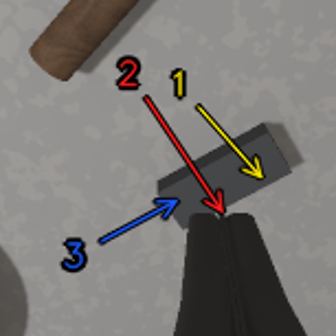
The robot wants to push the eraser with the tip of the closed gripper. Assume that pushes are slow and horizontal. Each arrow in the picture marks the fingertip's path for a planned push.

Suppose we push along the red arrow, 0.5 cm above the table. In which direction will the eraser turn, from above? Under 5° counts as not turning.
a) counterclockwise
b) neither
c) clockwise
a
